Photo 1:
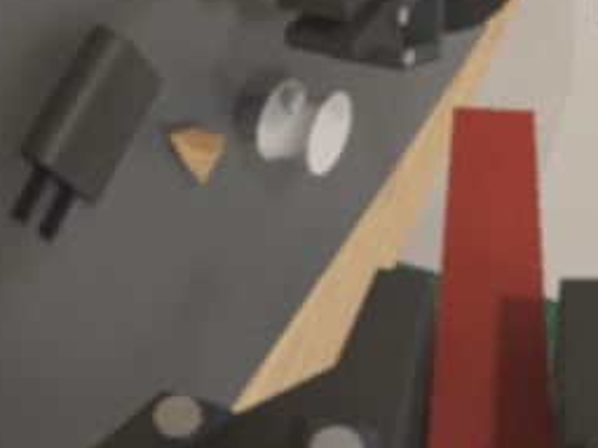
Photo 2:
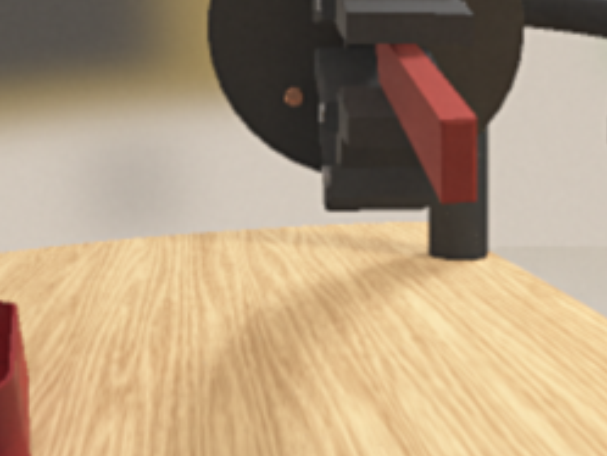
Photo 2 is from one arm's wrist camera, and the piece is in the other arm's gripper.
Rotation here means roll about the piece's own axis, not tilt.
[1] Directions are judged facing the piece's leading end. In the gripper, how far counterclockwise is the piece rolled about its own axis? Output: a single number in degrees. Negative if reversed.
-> +4

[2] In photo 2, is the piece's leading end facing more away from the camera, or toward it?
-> toward
